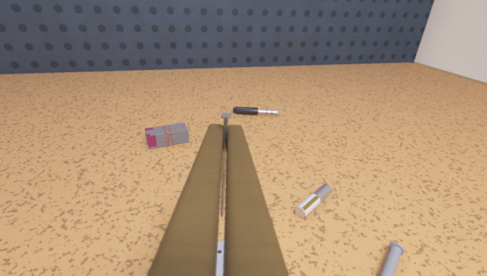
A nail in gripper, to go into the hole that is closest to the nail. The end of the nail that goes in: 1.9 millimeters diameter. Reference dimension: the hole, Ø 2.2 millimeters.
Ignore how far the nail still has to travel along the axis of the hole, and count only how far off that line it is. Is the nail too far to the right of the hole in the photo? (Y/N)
Y

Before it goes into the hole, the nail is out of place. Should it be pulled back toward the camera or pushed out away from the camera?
Pushed out

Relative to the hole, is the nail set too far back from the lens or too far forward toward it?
Too far forward toward the lens, 1.4 mm.

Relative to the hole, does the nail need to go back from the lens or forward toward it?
Back from the lens, 1.4 mm.

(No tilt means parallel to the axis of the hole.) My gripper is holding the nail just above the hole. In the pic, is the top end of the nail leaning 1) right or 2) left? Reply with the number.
1

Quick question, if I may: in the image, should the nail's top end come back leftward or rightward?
It should come back 2° leftward.

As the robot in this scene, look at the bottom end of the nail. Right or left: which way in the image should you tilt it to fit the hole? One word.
right
